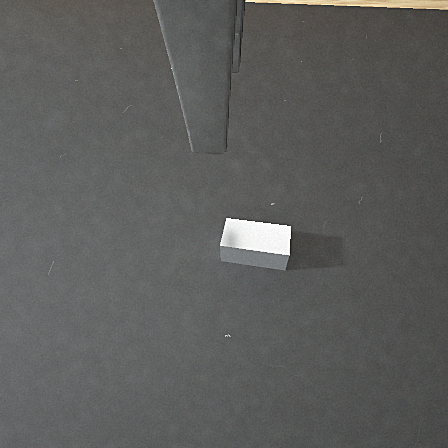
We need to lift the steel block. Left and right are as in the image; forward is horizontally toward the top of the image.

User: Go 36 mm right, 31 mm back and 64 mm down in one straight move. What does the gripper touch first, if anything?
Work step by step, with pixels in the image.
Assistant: Path of the gripper's tip: [220, 103] to [290, 244]
Height above the table: 83 mm to 19 mm
Nothing is in the way.
Answer: Nothing
